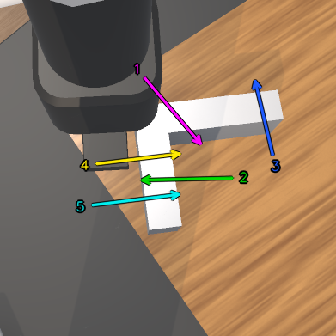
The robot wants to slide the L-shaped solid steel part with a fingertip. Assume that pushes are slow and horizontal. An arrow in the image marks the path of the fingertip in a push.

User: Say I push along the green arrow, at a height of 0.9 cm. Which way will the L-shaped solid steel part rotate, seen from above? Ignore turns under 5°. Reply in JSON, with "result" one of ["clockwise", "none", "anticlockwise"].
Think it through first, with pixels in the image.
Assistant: The push goes from (231, 178) to (142, 180).
In the image, it goes mostly left.
The center of mass is at (186, 145).
The push's line passes below the center of mass.
Pushing left, below the center of mass, turns it clockwise.
Answer: {"result": "clockwise"}
